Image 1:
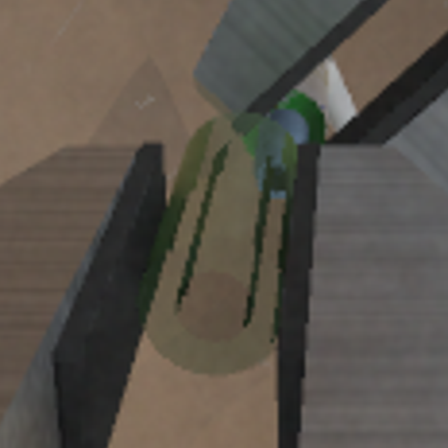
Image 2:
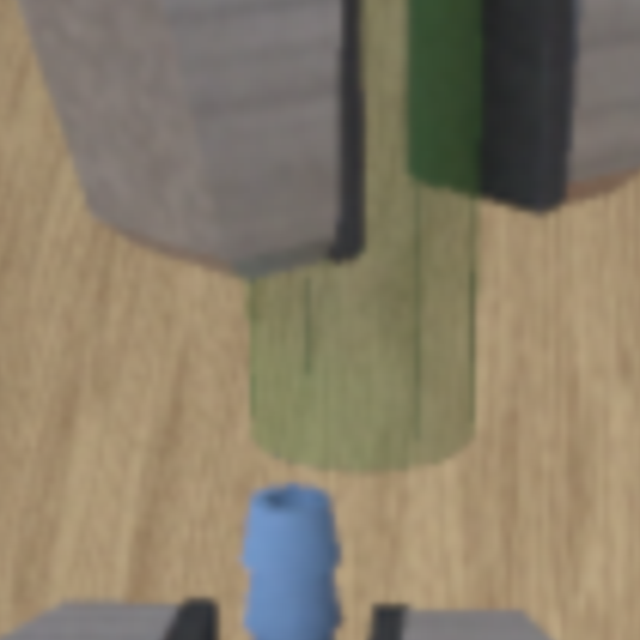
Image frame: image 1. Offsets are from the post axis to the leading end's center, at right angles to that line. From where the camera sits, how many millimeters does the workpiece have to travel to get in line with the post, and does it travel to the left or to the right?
3.1 mm, to the right

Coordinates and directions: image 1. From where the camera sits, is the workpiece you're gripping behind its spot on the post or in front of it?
In front

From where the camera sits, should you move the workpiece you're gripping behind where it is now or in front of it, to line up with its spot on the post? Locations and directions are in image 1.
Behind
